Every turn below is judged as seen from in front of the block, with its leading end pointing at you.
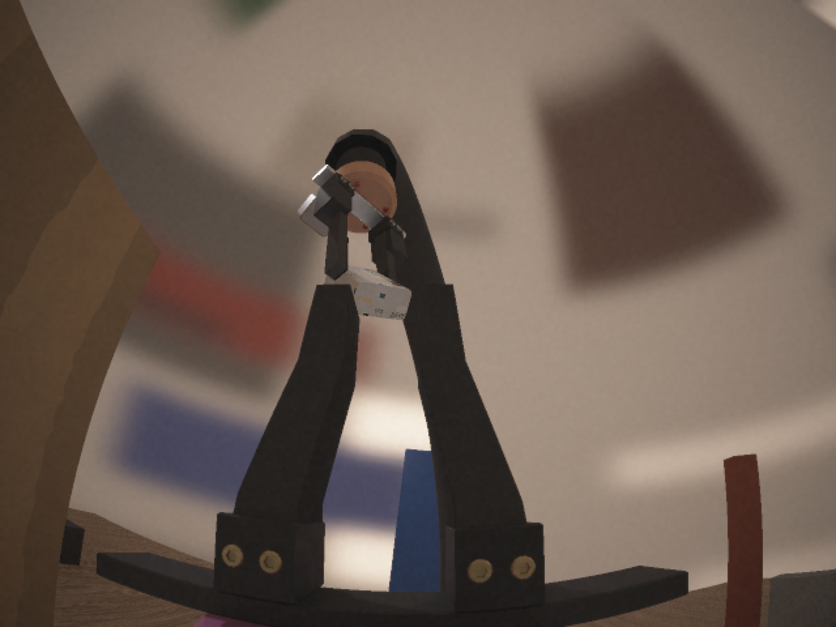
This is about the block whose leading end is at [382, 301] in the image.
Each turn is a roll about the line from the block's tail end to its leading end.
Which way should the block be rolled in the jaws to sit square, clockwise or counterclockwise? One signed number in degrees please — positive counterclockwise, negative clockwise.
-24
